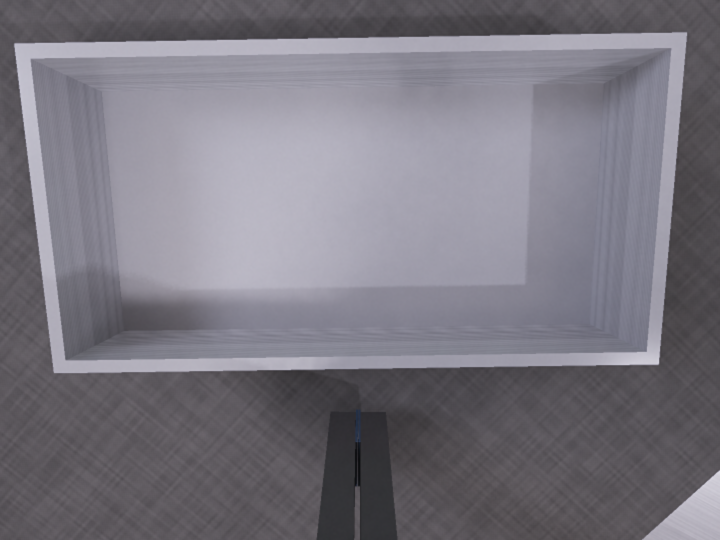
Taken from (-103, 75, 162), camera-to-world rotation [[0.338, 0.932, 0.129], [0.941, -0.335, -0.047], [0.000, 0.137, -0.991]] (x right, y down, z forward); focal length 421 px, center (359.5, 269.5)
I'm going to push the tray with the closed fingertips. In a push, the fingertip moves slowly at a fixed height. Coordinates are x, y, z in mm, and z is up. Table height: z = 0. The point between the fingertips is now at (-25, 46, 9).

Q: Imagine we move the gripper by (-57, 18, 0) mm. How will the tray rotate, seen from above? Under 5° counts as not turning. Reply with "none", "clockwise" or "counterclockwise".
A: none

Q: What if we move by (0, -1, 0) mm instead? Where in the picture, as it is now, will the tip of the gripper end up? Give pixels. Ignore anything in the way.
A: (355, 431)

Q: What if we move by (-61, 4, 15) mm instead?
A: (307, 287)

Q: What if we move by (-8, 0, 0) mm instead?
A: (351, 413)

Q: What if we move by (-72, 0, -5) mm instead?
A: (293, 254)
